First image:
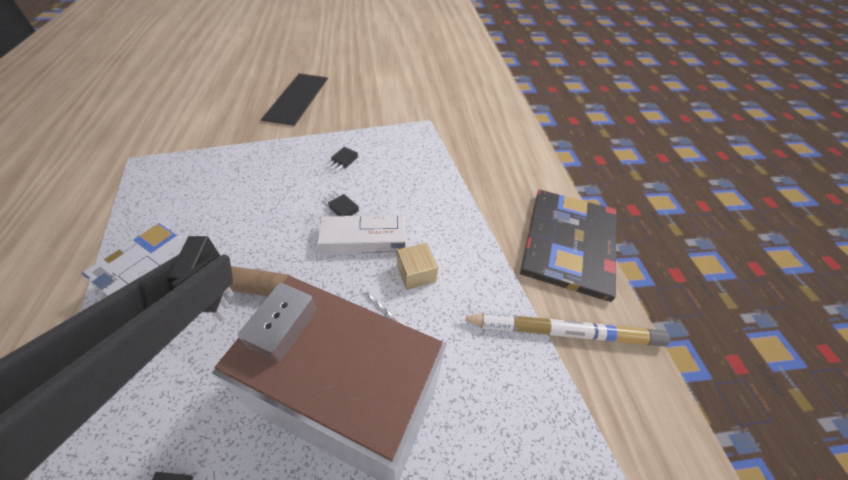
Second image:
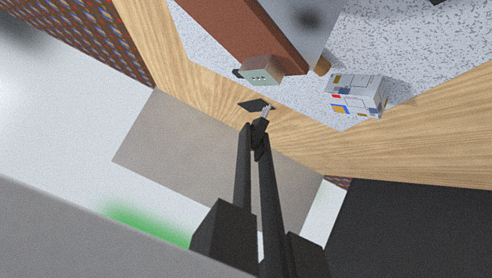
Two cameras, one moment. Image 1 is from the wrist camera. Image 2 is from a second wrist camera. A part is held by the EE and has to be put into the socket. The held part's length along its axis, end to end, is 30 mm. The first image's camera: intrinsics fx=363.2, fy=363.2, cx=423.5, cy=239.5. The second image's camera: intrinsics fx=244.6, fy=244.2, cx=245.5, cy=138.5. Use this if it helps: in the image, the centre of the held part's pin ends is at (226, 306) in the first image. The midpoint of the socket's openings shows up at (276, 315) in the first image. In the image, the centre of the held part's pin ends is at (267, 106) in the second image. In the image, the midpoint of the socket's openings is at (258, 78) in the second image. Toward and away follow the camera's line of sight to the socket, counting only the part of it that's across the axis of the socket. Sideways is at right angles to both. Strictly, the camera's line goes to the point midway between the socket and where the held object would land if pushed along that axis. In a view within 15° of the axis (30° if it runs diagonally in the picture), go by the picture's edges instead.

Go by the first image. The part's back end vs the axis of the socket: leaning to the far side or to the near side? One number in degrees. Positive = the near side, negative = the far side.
-1

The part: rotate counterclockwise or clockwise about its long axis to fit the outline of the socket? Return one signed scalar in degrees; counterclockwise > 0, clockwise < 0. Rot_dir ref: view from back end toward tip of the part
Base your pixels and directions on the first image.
-25

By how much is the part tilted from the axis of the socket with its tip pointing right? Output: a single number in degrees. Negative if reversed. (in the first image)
0
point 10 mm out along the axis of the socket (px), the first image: (269, 302)
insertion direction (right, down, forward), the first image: [-0.06, 0.63, 0.77]
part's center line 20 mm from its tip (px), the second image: (254, 134)
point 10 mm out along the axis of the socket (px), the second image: (251, 91)
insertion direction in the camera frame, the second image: [0.44, -0.88, 0.17]
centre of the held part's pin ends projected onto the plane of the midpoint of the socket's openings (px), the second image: (277, 87)
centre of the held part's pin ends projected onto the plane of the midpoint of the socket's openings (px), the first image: (239, 324)
